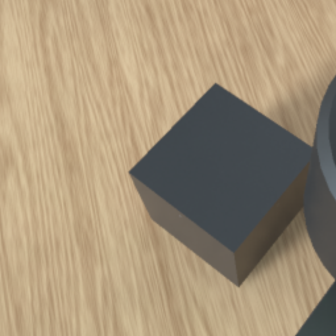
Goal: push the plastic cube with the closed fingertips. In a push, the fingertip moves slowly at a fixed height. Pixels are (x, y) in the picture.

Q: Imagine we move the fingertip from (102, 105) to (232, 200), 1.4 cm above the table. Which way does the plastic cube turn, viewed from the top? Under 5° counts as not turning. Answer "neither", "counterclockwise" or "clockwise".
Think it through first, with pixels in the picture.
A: In the picture, it goes mostly right.
The center of mass is at (227, 188). Projected to the push's height, it's at (228, 197).
The push's line passes through the center of mass.
Pushing right, through the center of mass, slides it with almost no turn.
Answer: neither
